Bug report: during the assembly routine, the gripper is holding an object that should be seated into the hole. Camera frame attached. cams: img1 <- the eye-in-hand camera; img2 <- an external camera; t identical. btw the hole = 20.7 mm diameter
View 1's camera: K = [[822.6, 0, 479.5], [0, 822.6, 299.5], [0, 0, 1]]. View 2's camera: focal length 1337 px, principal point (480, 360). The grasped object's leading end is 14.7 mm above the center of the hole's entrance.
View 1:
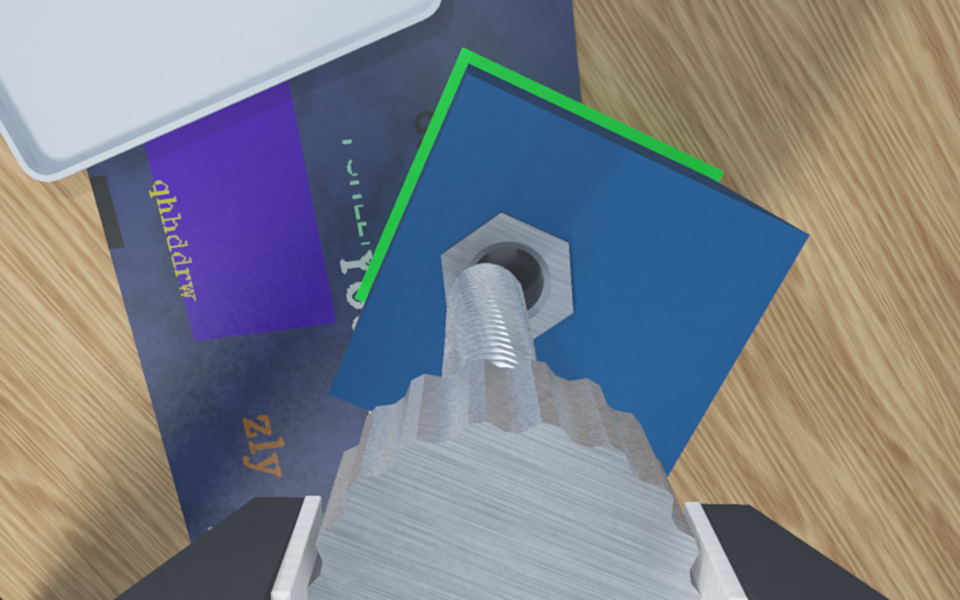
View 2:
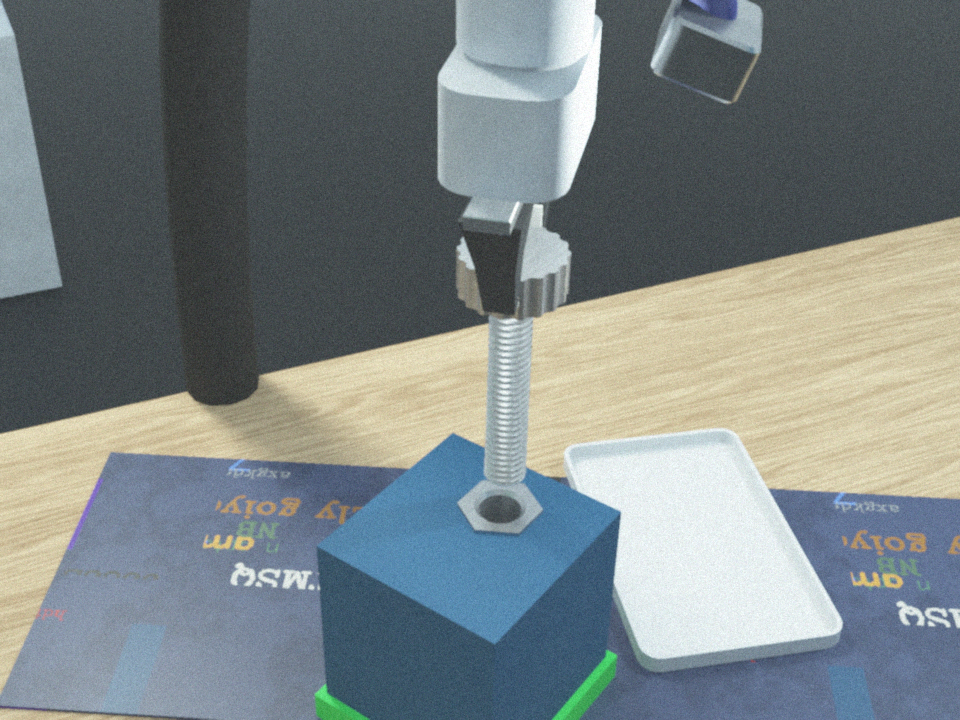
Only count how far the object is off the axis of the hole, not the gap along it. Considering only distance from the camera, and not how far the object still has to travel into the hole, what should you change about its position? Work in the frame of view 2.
Move it closer to the camera
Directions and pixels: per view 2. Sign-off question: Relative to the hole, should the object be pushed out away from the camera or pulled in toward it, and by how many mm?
In toward the camera, 6.2 mm
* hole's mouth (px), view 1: (507, 284)
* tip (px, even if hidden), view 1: (485, 297)
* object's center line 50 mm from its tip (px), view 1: (490, 370)
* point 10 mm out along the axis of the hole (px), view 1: (509, 294)
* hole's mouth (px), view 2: (500, 506)
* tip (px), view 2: (504, 474)
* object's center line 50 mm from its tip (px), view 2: (508, 389)
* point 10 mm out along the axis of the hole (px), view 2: (500, 490)
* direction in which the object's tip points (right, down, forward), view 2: [-0.02, 0.82, 0.58]
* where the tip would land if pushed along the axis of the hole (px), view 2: (504, 497)
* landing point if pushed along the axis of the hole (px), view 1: (484, 281)
